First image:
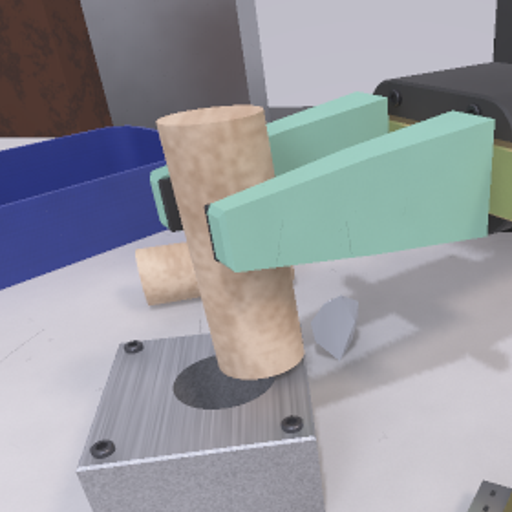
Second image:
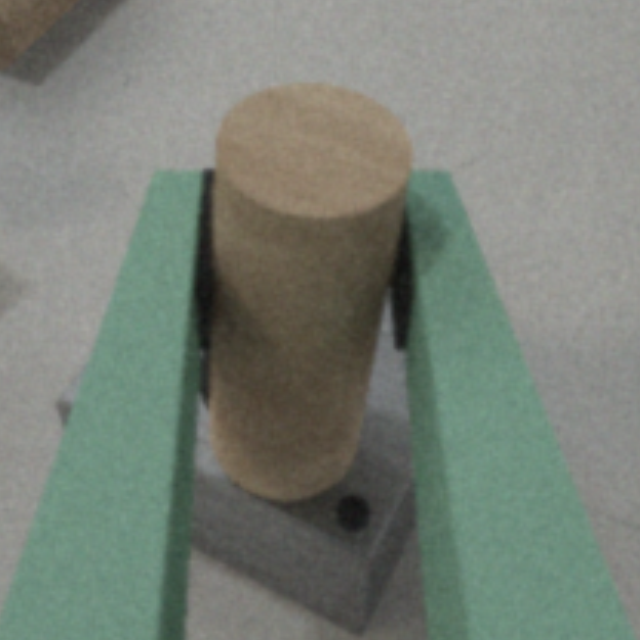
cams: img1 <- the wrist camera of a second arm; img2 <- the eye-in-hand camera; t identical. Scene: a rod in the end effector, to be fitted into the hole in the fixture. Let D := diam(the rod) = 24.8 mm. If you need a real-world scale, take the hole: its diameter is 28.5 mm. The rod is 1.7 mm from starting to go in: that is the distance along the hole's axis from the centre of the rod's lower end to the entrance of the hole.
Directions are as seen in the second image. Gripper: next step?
Swing the rod's rear end 3° left, pivoting on its tip. Shift the rod 12.6 mm farther from the camera. Then slide it straight in.
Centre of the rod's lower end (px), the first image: (261, 356)
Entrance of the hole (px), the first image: (225, 379)
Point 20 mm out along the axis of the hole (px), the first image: (211, 316)
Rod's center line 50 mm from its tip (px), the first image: (224, 181)
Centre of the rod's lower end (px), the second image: (284, 431)
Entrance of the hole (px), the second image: (278, 373)
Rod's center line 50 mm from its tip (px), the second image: (305, 227)
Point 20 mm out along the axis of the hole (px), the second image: (278, 303)
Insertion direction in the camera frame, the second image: [0.00, 0.73, 0.69]
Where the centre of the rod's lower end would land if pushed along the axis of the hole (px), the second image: (284, 437)
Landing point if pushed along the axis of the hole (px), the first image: (262, 361)
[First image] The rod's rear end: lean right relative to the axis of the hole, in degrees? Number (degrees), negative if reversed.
-2
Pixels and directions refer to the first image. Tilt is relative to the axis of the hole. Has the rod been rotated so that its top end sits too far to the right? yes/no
no
